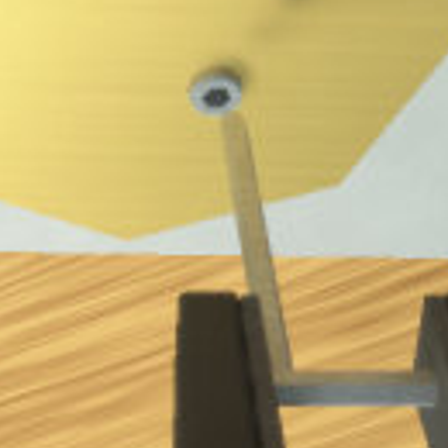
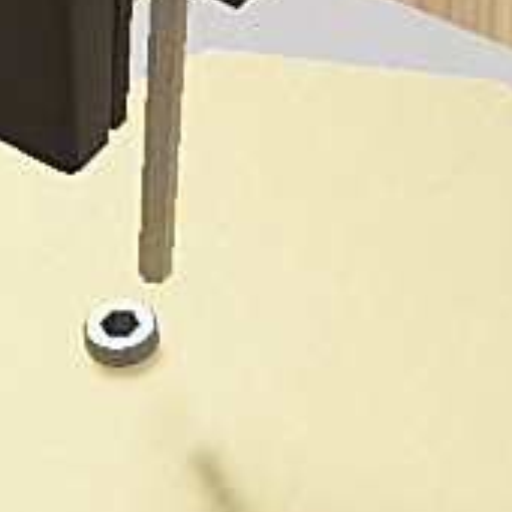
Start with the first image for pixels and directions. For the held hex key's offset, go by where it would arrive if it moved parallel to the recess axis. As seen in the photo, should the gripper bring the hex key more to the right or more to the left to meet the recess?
It should bring it more to the left.
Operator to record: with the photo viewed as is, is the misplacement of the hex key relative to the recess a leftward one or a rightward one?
Rightward
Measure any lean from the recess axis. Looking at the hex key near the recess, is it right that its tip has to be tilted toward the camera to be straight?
Yes
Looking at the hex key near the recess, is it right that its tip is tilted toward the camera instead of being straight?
No
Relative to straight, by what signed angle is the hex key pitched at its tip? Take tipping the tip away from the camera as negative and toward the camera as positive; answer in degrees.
-7°
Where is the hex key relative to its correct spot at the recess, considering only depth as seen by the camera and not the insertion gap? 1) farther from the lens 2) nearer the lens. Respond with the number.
2
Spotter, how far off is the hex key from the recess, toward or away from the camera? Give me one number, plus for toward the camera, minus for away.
+5 mm
